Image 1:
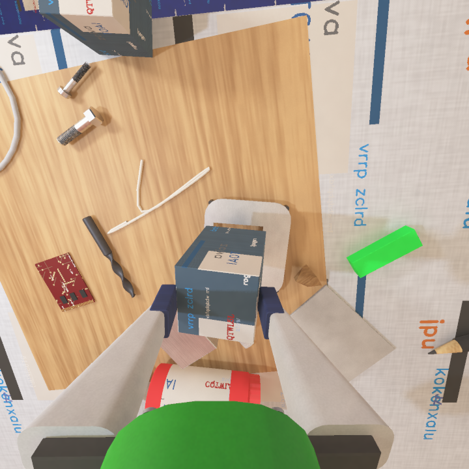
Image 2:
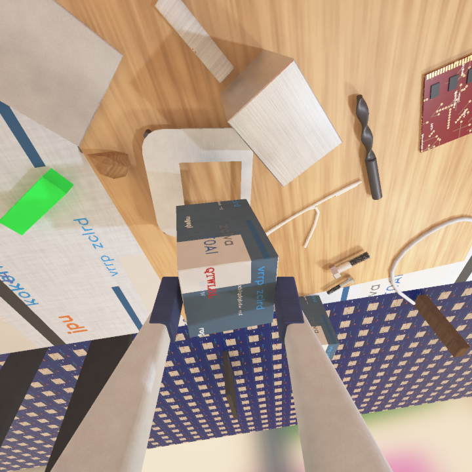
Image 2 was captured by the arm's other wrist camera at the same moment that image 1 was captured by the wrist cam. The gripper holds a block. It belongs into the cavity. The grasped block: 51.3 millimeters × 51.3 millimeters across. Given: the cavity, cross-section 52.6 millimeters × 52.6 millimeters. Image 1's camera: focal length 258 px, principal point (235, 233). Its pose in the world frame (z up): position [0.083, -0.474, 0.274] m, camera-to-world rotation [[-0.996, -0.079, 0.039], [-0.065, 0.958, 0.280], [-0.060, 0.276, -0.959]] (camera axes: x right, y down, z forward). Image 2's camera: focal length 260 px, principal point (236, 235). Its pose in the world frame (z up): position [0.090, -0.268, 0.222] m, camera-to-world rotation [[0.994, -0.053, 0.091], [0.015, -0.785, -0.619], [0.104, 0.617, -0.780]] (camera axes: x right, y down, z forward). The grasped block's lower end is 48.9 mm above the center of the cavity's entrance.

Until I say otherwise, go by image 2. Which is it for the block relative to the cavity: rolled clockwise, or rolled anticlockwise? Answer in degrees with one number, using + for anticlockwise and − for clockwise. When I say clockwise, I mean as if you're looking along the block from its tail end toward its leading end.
1

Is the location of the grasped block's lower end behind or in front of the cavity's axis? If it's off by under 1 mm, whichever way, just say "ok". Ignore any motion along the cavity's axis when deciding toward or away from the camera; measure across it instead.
Behind

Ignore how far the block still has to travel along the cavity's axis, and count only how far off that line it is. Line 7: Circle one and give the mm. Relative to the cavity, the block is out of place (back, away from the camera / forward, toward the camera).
Back, away from the camera, 10.5 mm

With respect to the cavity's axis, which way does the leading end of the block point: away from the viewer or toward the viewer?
Away

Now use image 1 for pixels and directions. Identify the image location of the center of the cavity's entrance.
(236, 248)

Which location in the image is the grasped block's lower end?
(234, 255)

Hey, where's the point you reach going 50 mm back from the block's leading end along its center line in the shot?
(223, 286)

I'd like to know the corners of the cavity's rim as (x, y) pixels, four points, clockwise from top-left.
(213, 222), (263, 226), (258, 272), (211, 268)

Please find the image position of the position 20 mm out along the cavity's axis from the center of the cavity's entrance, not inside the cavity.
(235, 254)

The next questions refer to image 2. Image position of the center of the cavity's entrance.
(211, 189)

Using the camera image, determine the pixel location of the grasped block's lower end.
(214, 231)

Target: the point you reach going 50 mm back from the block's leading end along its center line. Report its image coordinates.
(224, 273)

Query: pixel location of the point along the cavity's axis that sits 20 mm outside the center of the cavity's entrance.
(212, 201)

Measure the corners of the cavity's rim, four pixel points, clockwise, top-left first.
(178, 162), (241, 161), (240, 212), (185, 215)

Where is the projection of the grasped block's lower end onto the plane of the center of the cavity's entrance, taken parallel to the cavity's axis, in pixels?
(212, 199)

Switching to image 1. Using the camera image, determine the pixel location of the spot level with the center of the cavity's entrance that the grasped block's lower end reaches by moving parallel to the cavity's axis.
(237, 238)
